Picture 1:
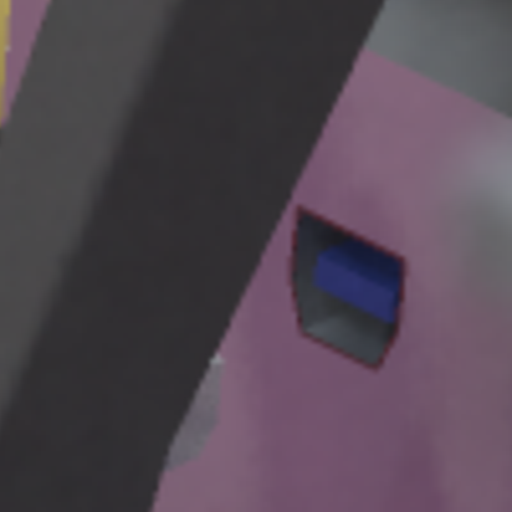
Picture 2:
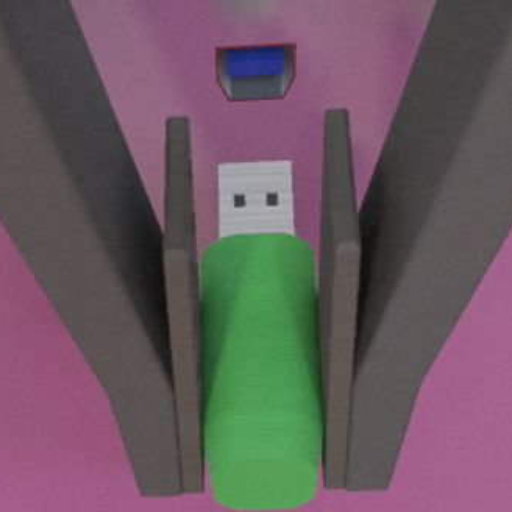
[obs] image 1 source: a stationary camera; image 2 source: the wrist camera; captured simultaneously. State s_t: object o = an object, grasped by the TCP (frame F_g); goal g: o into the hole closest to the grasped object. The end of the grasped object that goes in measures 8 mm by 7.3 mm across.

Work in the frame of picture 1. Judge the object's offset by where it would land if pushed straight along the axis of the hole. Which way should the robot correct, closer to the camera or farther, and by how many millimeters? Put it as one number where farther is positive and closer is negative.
-1.5 mm
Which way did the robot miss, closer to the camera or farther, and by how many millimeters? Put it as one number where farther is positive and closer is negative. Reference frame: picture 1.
+1.5 mm
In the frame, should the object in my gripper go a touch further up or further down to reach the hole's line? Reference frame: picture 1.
up
